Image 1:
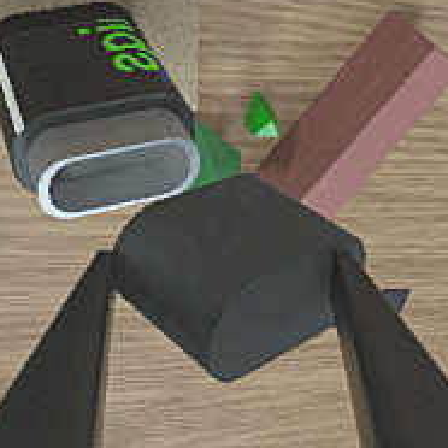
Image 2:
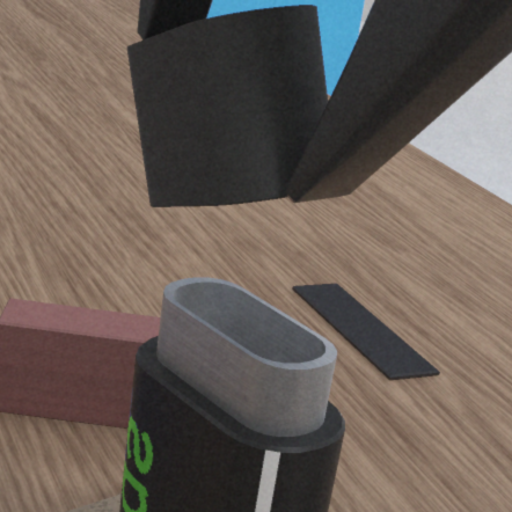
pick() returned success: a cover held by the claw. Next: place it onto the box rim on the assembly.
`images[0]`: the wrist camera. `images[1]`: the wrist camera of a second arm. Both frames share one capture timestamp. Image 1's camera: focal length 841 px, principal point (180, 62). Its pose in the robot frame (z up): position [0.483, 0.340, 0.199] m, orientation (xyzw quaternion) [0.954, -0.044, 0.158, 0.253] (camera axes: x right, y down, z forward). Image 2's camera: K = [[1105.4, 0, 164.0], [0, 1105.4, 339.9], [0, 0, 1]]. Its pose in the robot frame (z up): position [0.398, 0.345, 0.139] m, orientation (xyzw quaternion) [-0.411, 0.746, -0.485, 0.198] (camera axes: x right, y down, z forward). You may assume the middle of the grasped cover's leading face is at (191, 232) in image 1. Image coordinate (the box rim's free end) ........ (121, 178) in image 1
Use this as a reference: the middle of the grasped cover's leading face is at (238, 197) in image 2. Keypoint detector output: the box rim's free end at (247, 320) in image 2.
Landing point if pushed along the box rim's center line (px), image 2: (225, 294)
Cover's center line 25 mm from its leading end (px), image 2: (217, 39)
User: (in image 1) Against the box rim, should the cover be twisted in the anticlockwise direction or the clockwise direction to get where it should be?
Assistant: anticlockwise
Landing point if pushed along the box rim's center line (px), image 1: (164, 180)
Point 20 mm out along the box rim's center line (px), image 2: (264, 203)
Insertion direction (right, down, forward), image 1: [-0.32, -0.47, 0.82]
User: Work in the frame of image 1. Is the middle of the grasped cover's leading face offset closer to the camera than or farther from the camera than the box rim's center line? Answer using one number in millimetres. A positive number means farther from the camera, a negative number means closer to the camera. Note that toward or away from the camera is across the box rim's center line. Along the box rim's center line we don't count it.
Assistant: +5.8
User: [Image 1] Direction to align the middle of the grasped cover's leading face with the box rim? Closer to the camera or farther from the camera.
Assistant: Closer
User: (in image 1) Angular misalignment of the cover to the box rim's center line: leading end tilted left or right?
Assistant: Left
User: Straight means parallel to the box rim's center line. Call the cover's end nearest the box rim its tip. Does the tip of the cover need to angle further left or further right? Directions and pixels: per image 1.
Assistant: Further right
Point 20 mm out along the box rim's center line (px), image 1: (149, 239)
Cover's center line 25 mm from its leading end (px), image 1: (286, 301)
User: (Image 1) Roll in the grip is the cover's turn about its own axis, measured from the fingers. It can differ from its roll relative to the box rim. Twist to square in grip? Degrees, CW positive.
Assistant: -10°
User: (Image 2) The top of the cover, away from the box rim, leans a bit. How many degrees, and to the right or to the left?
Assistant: 16° to the left
